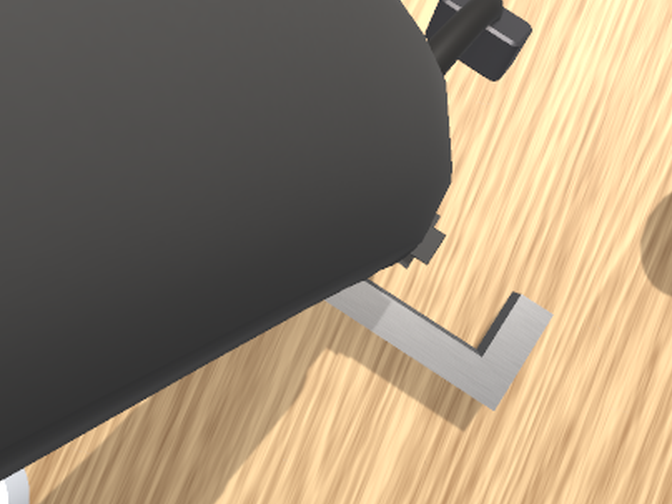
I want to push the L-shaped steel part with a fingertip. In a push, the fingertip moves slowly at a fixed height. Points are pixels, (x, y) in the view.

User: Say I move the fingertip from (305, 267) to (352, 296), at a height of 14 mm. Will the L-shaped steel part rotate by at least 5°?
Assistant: No.
